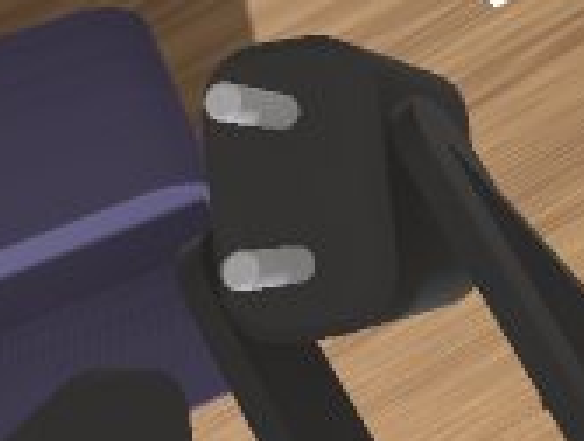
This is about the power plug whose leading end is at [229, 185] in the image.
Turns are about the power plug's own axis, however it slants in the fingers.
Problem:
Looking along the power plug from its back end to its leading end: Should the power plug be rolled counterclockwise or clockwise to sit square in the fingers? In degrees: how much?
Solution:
Clockwise, 24°
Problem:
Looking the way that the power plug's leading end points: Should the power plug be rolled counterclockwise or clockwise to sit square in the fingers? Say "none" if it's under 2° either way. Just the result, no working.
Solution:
Clockwise
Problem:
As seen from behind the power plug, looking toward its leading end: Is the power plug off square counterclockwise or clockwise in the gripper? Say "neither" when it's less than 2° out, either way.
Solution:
Counterclockwise
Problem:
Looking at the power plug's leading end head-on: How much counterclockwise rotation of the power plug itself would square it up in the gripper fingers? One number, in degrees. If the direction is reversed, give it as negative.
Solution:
24
